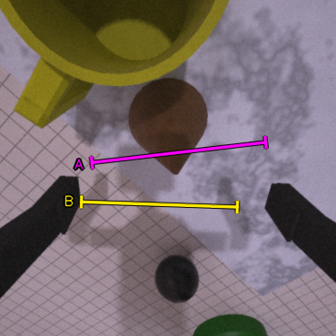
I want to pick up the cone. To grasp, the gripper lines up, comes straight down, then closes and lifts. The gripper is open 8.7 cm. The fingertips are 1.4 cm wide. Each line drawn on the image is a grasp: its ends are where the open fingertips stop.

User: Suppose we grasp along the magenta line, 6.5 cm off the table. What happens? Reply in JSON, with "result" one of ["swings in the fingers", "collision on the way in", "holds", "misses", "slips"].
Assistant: {"result": "holds"}
